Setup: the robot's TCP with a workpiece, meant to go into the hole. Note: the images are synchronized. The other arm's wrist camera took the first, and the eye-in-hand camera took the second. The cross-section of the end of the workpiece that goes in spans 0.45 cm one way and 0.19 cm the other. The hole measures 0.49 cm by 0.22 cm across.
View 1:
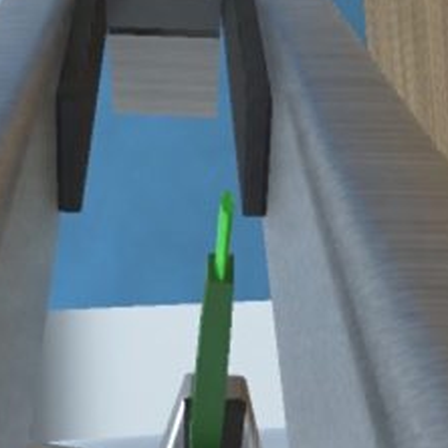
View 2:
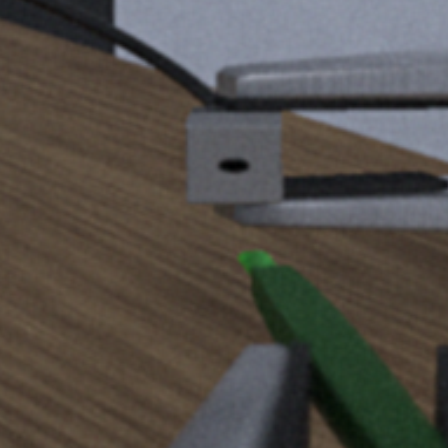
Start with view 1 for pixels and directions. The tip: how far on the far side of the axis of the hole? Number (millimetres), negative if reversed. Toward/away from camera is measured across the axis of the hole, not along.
-3.4
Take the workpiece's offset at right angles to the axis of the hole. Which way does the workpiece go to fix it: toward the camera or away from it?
Away from the camera, 3.4 mm.
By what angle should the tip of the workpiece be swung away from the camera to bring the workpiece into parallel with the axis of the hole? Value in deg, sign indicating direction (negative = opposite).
-10
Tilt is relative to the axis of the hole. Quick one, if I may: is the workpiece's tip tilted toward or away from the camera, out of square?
Away
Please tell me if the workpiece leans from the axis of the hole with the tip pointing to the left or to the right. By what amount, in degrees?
Right, 2°
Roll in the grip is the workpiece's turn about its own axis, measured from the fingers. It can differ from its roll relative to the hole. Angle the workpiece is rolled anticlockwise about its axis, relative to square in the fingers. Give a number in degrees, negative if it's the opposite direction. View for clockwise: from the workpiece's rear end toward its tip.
0
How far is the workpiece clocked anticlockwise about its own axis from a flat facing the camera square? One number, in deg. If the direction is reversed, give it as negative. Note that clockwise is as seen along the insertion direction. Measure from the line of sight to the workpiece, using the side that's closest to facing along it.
-4
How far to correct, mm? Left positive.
8.2 mm
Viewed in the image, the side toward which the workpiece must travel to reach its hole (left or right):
Left
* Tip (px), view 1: (227, 202)
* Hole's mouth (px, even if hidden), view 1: (168, 67)
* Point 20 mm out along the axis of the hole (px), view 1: (169, 156)
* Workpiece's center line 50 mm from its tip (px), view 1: (207, 404)
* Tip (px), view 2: (253, 256)
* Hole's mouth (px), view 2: (234, 165)
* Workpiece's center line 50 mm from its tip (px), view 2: (328, 357)
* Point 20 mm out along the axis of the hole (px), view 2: (229, 190)
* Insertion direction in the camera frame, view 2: [-0.06, -0.31, 0.95]
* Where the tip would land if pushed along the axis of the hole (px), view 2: (255, 216)
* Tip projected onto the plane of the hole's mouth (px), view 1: (233, 91)
